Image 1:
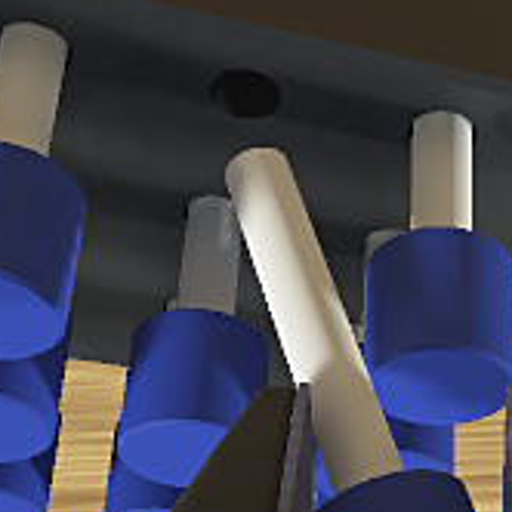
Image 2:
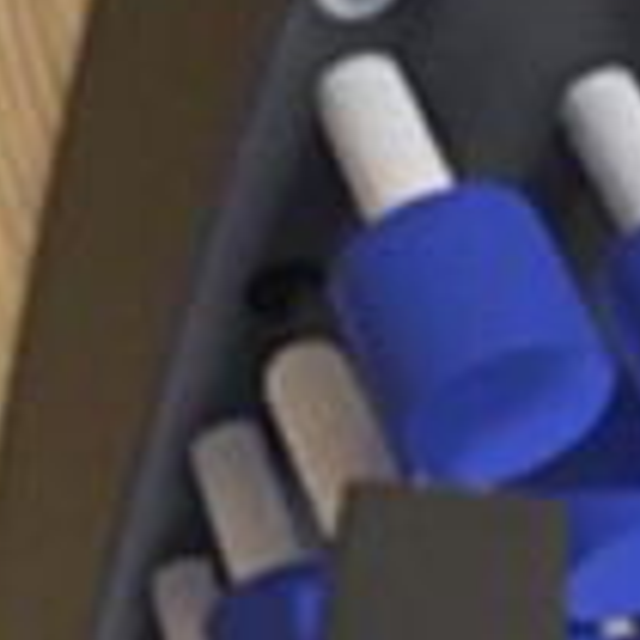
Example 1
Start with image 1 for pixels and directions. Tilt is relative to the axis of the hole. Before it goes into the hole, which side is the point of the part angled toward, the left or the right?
It's angled toward the left.

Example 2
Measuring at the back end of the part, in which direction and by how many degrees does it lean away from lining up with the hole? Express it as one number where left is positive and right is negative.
-19°

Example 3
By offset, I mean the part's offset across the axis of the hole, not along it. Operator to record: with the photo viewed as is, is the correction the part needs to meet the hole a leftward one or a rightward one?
Leftward

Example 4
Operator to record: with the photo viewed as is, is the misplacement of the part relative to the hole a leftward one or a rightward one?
Rightward

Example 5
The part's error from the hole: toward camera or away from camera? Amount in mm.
Toward camera, 2.0 mm.

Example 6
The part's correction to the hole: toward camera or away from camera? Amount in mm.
Away from camera, 2.0 mm.

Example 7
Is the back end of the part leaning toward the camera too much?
Yes

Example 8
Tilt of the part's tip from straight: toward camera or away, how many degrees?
Away, 5°
